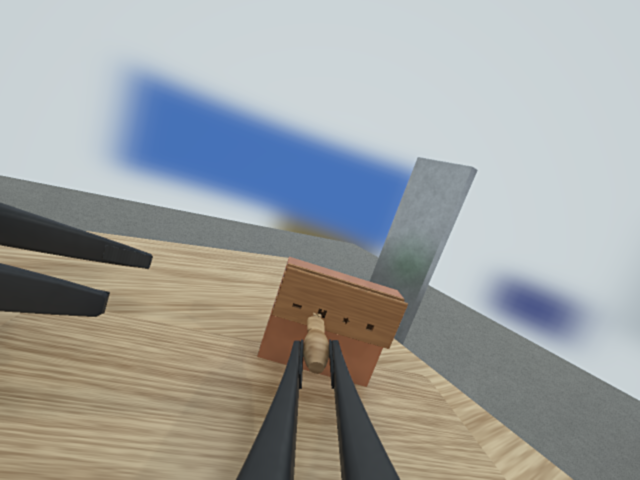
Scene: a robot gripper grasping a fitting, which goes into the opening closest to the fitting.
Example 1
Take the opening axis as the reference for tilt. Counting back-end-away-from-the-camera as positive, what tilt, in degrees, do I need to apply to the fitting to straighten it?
-4 degrees

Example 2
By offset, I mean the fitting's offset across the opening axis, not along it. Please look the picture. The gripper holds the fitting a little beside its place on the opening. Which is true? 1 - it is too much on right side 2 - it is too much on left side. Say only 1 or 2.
2

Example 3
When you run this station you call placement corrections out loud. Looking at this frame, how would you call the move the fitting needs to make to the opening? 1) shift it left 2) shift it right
2

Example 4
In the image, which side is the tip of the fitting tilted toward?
Right

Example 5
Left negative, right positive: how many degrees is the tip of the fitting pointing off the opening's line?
2°

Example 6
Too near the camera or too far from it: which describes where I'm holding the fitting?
Too near the camera.

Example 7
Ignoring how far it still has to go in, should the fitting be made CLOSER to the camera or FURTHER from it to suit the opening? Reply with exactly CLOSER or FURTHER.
FURTHER
